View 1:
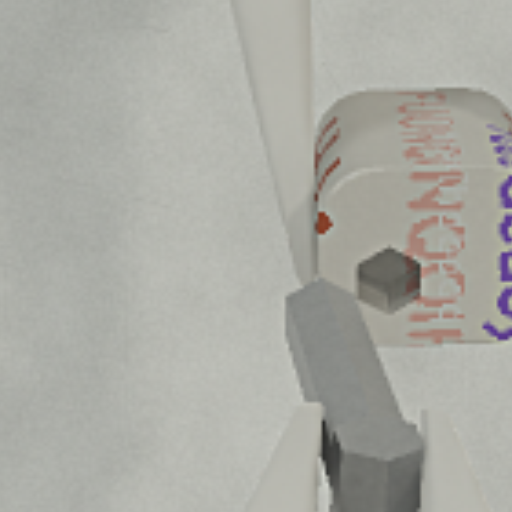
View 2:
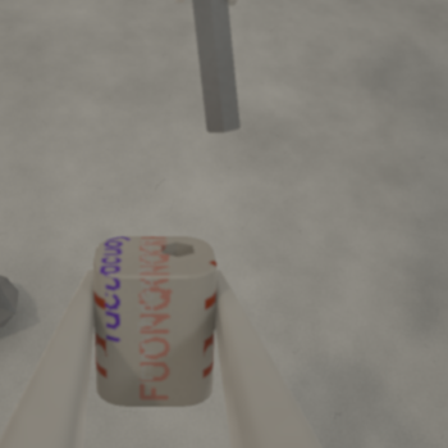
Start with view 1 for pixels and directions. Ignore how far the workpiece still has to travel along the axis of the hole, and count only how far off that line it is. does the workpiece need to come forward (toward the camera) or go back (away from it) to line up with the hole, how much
back, 9.9 mm
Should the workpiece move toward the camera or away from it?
away
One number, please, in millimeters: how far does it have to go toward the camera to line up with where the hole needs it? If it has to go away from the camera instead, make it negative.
-9.9 mm
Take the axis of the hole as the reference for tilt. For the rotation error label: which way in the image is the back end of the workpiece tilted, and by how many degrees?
Right, 7°
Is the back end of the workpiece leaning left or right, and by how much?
Right, 7°
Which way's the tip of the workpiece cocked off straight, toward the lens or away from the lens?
Toward
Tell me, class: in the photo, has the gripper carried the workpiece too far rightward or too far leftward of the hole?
It has carried it too far leftward.
